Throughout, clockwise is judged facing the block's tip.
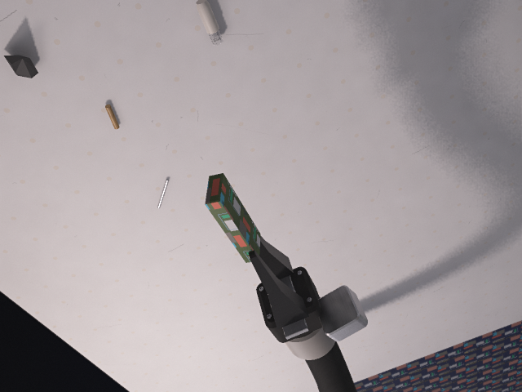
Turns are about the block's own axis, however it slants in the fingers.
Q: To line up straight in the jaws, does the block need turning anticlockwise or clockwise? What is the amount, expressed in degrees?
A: 16.7 degrees anticlockwise

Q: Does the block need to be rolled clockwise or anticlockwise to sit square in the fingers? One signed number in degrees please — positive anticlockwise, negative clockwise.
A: 16.7
